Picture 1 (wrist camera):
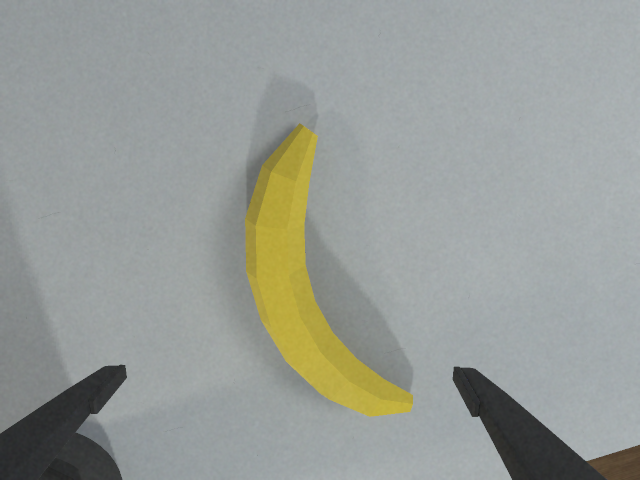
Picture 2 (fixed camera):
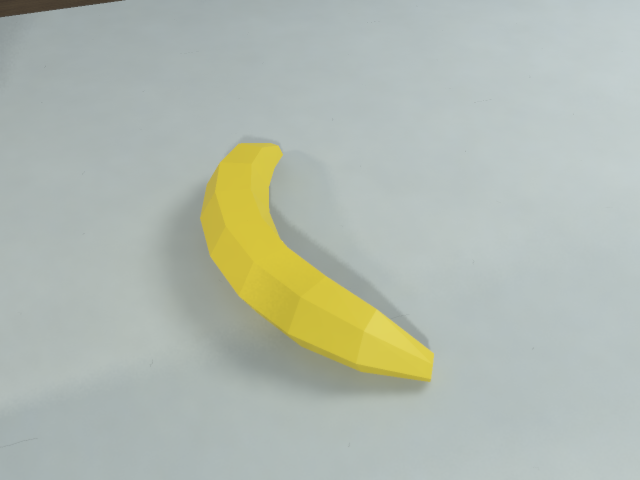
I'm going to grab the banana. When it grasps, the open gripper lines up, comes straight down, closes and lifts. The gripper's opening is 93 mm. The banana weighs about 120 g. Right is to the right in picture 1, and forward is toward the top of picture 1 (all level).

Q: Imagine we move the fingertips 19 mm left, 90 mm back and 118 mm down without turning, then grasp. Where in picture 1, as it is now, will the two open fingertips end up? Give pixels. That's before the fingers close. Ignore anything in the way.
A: (202, 392) and (352, 393)

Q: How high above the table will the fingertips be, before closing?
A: 17 mm

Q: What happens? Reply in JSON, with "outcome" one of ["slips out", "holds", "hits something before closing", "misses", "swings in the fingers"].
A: {"outcome": "hits something before closing"}
